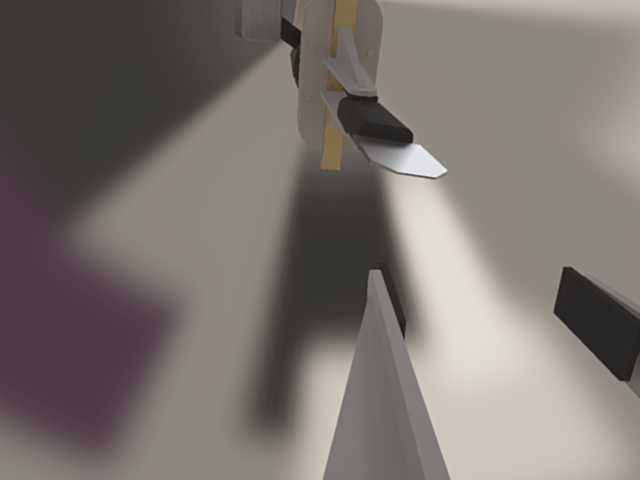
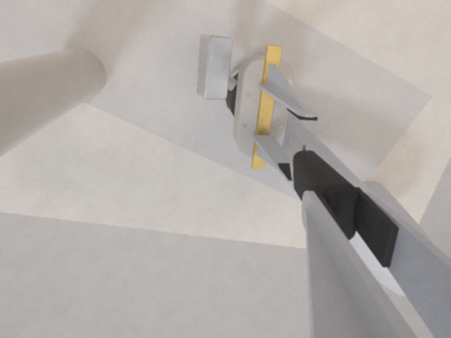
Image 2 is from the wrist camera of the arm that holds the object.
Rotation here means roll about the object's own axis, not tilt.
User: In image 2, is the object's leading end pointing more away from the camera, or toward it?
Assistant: away
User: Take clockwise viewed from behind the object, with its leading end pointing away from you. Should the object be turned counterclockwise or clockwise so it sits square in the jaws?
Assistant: clockwise
